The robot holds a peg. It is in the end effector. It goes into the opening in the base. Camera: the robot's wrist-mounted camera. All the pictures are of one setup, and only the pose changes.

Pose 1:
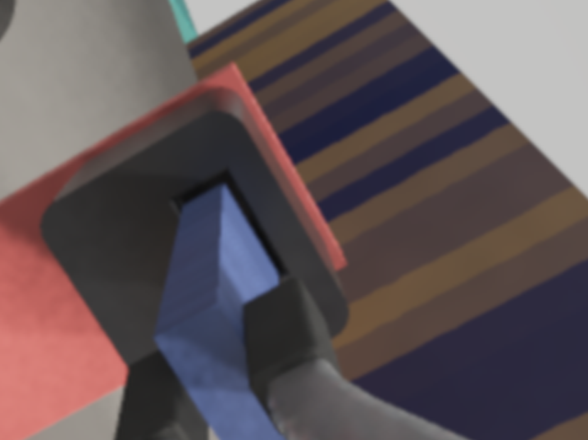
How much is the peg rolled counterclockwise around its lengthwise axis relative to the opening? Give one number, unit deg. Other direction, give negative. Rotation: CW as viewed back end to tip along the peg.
0
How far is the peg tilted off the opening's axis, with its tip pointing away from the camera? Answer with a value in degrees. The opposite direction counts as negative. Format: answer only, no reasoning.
0
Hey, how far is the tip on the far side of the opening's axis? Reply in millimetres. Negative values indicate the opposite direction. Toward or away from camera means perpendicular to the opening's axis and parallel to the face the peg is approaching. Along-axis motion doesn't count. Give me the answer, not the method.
-0.1
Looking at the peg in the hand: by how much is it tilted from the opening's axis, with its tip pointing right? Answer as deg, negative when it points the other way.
0

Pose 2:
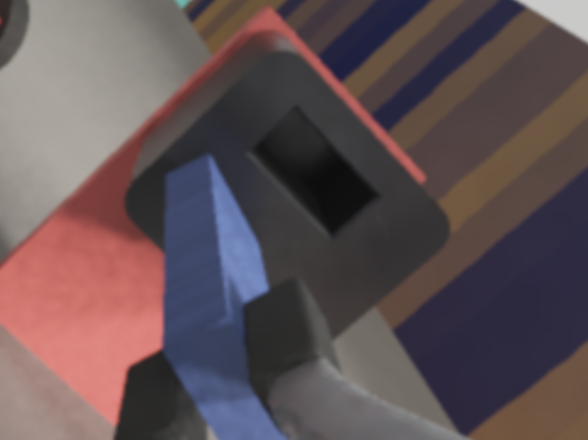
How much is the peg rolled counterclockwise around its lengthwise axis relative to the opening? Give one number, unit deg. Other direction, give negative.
-16
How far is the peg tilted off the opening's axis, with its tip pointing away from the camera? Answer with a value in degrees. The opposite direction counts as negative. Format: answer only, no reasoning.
-4
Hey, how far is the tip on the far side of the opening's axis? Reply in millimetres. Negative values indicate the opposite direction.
+1.3
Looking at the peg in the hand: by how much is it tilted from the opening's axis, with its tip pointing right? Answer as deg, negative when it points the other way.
-1

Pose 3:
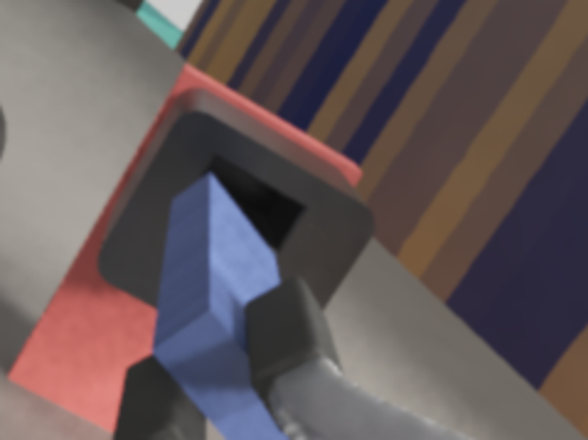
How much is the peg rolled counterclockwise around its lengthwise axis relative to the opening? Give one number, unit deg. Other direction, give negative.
-23
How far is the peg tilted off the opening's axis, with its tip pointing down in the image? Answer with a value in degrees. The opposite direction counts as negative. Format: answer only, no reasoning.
-2
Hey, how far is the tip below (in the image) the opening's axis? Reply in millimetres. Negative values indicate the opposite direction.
-3.1
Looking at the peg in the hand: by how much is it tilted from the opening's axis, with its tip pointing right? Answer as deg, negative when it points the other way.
+1

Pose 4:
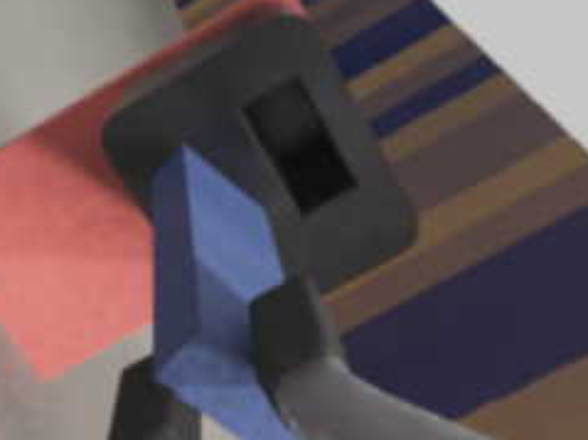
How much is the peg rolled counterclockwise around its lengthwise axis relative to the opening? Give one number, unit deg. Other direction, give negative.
+18
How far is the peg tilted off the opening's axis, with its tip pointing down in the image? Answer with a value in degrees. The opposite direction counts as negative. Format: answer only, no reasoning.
-6
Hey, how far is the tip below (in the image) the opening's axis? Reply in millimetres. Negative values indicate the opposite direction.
+8.0
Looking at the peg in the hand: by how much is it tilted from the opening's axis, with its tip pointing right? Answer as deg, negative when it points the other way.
-3

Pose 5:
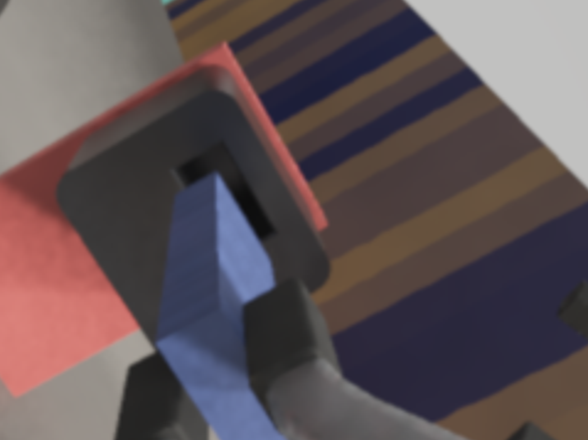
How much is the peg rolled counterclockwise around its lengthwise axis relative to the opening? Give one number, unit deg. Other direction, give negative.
0
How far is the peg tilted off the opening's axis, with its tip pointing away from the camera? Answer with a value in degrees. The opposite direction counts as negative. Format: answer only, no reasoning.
0
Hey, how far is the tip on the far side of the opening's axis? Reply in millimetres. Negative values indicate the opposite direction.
-2.1
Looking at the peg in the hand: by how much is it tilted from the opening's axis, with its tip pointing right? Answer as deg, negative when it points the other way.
0

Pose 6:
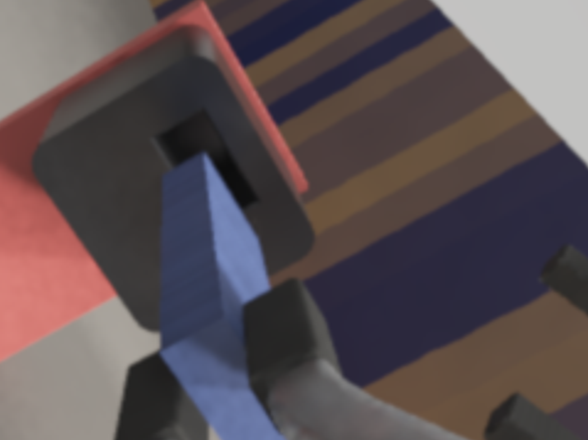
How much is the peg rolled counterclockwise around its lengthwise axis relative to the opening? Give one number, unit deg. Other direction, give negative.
0
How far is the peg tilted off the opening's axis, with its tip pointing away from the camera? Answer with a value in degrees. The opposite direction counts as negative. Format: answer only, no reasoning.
0
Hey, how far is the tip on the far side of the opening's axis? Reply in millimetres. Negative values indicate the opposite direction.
+0.1
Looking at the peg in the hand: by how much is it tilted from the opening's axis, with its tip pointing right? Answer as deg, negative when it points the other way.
0

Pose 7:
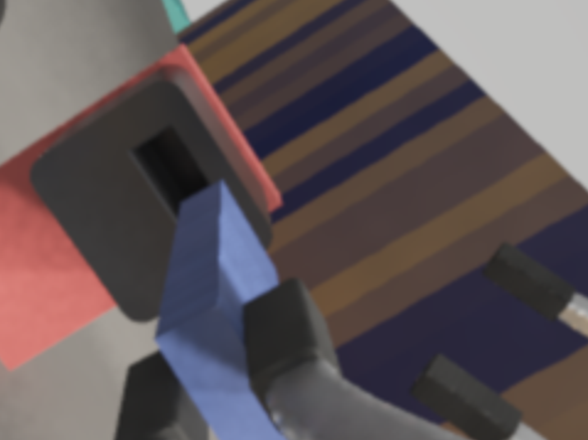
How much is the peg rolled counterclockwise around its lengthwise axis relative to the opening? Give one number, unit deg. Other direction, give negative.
-2
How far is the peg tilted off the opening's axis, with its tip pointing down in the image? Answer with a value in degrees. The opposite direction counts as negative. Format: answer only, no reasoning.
0
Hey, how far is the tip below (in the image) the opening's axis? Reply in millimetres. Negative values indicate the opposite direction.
-1.1
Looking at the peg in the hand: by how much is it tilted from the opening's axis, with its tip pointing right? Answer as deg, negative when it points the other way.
0

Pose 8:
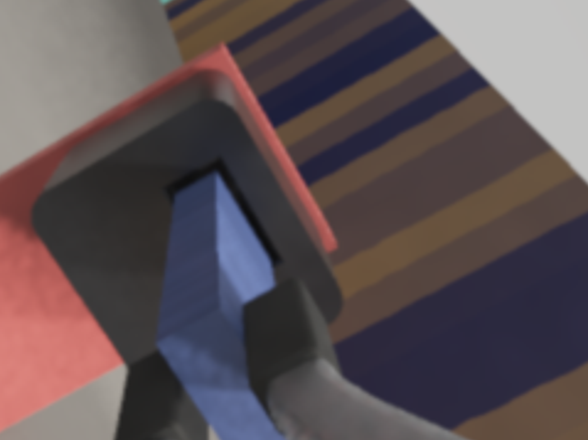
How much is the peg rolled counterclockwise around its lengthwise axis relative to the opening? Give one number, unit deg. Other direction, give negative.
0
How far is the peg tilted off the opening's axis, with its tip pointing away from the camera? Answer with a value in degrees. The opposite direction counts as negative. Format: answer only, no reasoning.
0
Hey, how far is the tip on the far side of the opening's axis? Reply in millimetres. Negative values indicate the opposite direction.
0.0
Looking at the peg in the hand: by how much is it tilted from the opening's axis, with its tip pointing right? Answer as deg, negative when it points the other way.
0
